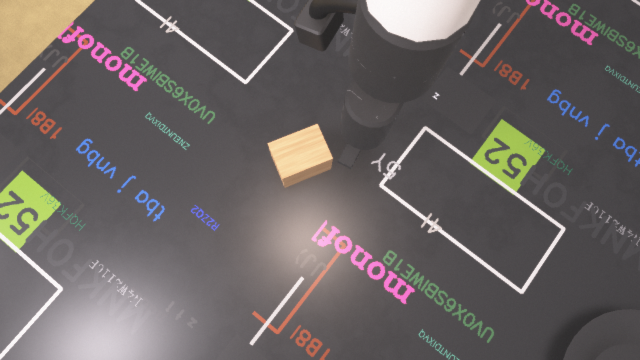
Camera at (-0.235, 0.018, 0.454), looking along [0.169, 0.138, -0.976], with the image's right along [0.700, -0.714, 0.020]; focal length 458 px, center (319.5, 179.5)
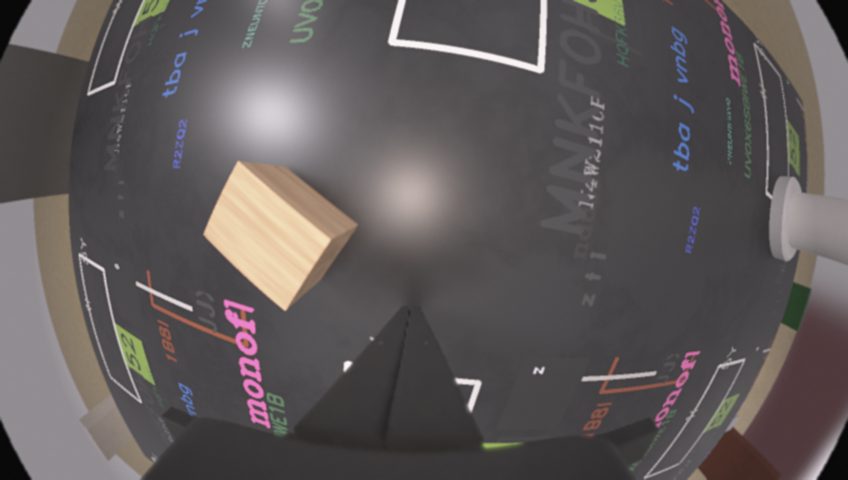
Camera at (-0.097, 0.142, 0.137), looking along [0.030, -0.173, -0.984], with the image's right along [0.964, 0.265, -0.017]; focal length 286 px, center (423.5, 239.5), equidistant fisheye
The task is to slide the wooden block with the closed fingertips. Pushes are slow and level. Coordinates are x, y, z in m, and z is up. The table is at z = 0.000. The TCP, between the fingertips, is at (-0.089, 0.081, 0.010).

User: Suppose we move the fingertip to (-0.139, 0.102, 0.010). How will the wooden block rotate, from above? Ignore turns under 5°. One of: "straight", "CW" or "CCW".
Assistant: straight

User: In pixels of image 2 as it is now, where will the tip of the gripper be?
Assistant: (322, 249)
